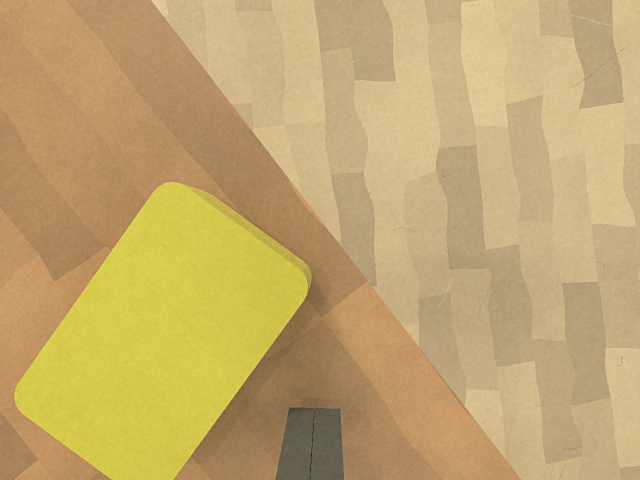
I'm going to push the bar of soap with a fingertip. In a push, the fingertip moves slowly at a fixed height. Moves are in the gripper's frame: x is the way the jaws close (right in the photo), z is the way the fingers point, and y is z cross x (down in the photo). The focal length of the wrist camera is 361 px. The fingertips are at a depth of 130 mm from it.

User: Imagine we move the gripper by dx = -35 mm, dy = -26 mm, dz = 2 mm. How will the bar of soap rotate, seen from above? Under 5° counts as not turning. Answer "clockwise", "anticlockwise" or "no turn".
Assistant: no turn

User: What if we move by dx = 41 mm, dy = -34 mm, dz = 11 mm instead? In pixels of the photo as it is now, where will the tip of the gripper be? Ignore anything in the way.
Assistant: [424, 331]
